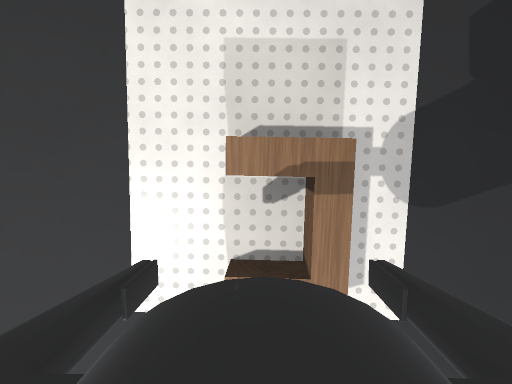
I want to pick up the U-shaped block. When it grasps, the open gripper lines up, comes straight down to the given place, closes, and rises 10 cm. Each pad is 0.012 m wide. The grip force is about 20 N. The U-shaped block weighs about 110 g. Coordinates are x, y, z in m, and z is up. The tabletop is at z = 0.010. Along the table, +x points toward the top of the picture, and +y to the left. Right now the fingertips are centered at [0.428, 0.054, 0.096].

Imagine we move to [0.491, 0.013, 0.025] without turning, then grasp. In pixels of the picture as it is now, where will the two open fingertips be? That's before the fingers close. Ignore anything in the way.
[253, 143] and [388, 142]

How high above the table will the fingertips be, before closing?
0.015 m

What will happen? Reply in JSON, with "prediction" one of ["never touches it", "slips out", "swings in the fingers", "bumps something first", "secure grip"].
{"prediction": "bumps something first"}

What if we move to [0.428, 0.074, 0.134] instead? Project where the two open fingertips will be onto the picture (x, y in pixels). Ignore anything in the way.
[44, 322] and [355, 324]

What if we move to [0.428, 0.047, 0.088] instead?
[179, 265] and [376, 265]
